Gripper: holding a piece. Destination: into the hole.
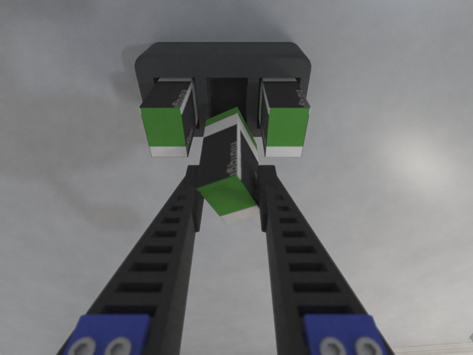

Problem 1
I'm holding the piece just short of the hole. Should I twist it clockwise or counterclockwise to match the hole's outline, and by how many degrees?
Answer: Clockwise, 25 degrees.
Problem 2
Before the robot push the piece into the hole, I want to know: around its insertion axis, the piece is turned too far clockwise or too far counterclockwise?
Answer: Too far counterclockwise
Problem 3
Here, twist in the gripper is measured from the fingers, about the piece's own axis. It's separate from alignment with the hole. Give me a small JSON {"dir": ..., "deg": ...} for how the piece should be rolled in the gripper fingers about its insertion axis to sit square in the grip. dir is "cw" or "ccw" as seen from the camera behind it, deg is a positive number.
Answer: {"dir": "cw", "deg": 25}
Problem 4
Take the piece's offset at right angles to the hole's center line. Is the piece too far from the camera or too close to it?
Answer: Too far from the camera, by 11 mm.
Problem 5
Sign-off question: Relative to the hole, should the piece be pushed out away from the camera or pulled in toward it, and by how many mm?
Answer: In toward the camera, 11 mm
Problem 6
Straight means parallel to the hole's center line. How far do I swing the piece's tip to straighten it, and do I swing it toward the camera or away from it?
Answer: 5°, away from the camera
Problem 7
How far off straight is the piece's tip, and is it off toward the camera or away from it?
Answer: 5°, toward the camera
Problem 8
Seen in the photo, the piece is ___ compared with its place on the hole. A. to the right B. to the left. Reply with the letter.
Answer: A
